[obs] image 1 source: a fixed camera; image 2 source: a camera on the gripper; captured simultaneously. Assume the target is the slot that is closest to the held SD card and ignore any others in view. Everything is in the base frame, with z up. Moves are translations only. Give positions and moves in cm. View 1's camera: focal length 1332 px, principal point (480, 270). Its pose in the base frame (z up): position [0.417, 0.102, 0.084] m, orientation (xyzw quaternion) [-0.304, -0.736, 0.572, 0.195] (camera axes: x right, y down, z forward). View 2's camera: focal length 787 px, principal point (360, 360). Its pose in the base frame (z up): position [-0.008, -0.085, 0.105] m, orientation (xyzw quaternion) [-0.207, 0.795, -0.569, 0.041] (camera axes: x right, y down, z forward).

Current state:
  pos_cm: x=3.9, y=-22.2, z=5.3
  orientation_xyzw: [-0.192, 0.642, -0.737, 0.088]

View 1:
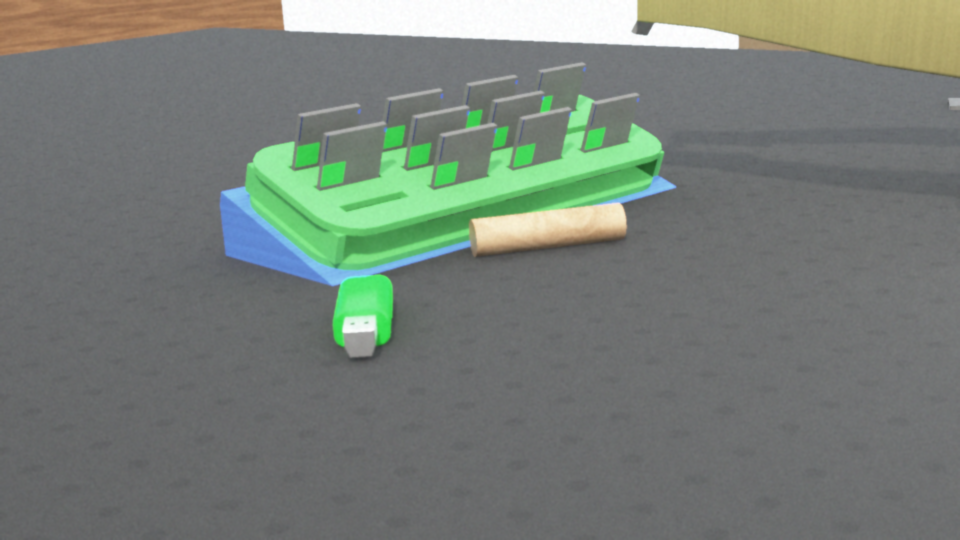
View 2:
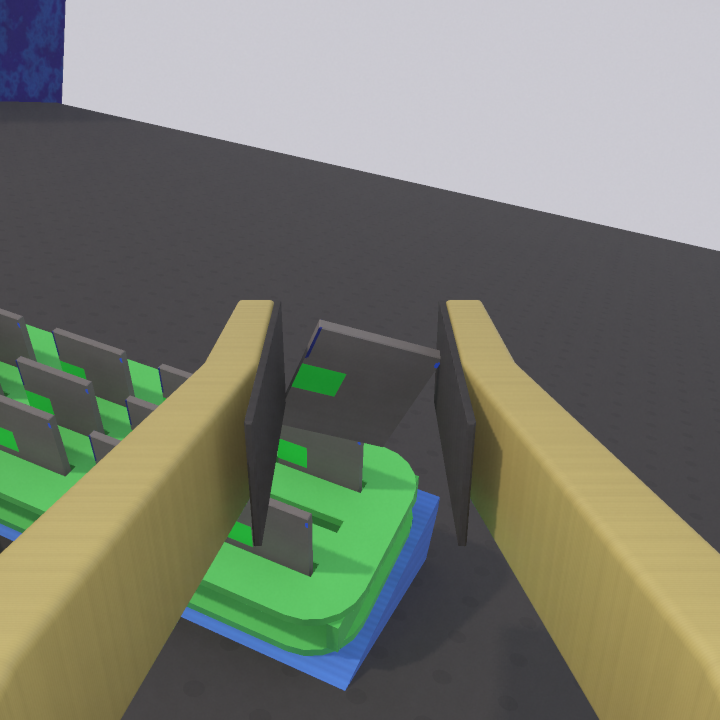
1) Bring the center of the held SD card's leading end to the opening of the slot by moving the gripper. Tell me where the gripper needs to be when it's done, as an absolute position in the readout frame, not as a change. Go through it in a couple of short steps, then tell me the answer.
Now at x=3.9, y=-22.2, z=5.3
Move by x=1.3, y=-2.0, z=-3.5
x: 3.9 + 1.3 = 5.2
y: -22.2 - 2.0 = -24.2
z: 5.3 - 3.5 = 1.8
Answer: x=5.2, y=-24.2, z=1.8
